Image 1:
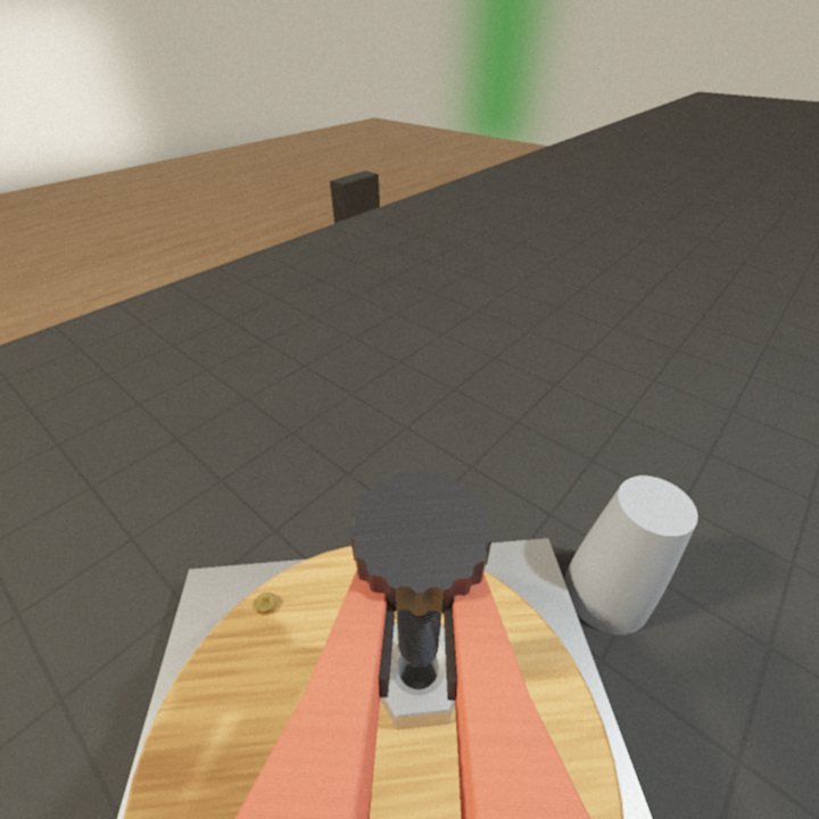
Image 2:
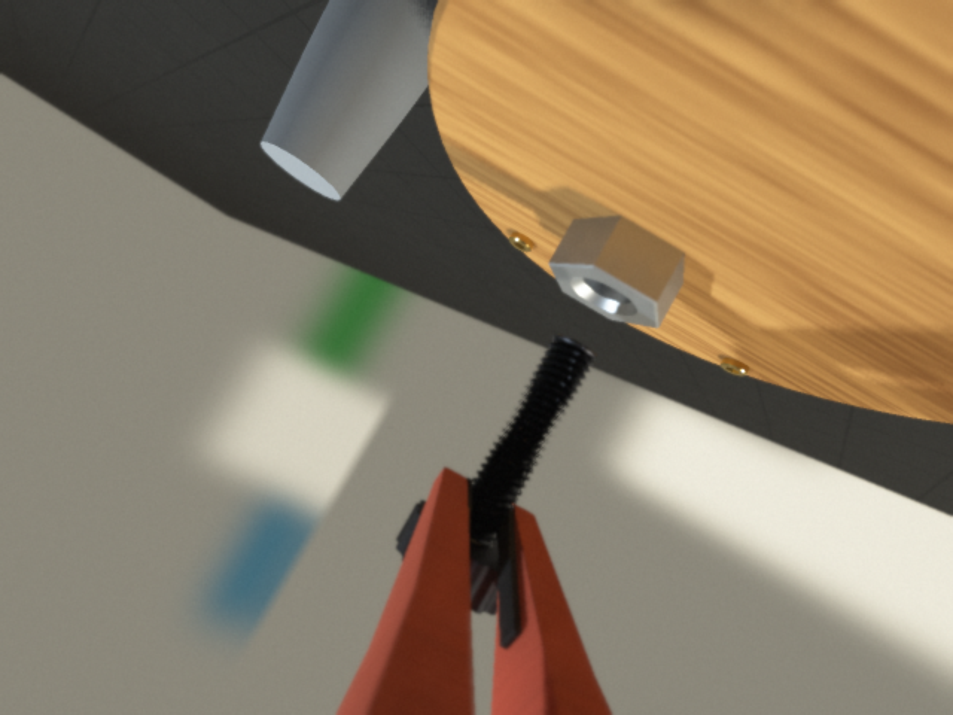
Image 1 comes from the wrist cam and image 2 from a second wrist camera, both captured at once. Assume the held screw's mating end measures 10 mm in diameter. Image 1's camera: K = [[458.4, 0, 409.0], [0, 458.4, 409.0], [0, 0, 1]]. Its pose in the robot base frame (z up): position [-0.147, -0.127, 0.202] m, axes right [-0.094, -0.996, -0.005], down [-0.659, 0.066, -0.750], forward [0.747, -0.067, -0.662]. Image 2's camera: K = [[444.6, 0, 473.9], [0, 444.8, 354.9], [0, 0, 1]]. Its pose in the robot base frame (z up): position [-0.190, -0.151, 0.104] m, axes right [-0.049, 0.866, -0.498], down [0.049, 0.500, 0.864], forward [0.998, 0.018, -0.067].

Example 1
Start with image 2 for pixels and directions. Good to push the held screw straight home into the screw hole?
Yes. It's lined up and straight, so push it straight in.
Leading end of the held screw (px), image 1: [418, 645]
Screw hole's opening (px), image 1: [418, 663]
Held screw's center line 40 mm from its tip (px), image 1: [420, 556]
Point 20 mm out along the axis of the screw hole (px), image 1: [418, 630]
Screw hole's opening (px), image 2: [602, 297]
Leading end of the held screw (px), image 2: [575, 345]
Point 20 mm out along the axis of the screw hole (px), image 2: [554, 383]
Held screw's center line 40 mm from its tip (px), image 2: [475, 524]
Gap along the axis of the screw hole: 11.3 mm
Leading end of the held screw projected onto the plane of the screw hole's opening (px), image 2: [602, 297]
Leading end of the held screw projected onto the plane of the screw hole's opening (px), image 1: [418, 663]
